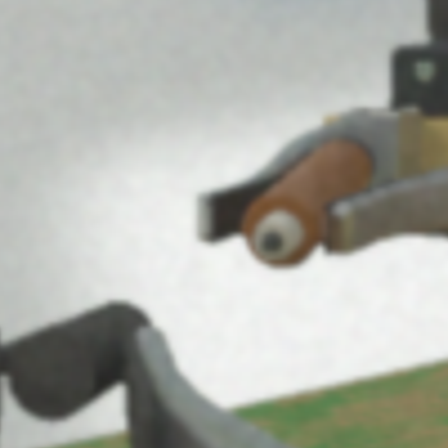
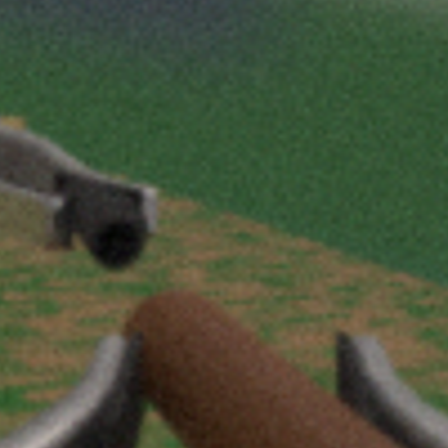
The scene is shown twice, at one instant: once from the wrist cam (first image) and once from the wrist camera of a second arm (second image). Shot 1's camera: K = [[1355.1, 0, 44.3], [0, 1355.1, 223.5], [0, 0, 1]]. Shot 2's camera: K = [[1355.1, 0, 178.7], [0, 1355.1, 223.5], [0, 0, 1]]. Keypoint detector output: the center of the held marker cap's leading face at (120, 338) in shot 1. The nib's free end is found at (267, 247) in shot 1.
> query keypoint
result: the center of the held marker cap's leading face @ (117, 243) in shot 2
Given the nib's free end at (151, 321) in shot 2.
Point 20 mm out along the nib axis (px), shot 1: (243, 271)
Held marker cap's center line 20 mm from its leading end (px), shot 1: (76, 361)
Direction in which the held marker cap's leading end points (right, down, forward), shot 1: [0.31, -0.06, 0.95]
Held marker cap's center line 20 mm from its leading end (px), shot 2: (95, 214)
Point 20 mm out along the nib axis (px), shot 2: (122, 292)
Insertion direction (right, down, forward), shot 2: [0.24, 0.15, -0.96]
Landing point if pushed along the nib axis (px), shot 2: (206, 318)
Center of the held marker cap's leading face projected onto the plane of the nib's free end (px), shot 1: (223, 246)
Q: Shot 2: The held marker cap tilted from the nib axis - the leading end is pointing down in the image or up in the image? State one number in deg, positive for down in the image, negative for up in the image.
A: 7
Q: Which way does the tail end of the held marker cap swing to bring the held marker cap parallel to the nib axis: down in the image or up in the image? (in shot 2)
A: Down
